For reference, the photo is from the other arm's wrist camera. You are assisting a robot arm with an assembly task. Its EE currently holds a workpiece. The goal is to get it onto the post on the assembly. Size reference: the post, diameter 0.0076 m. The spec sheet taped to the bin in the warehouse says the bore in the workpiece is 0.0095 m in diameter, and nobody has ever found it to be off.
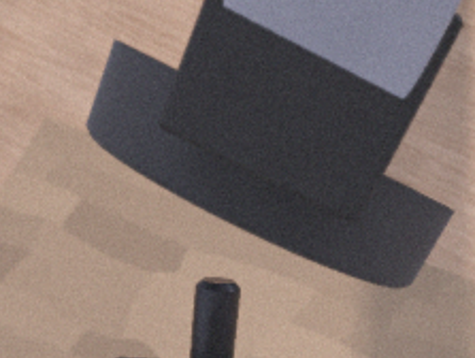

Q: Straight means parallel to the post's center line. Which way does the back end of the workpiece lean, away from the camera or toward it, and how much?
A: Toward the camera, 2 degrees.

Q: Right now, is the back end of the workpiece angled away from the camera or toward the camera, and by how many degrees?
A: Toward the camera, 2 degrees

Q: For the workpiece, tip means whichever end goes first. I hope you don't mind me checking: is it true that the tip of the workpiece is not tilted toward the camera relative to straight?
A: Yes

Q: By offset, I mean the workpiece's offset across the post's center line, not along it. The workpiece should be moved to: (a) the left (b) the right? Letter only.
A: a

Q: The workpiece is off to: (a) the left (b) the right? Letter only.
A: b

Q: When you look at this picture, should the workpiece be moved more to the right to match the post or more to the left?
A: left

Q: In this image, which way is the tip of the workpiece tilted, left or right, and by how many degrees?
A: Left, 19 degrees

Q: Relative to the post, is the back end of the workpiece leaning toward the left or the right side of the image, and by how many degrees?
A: Toward the right side, 19 degrees
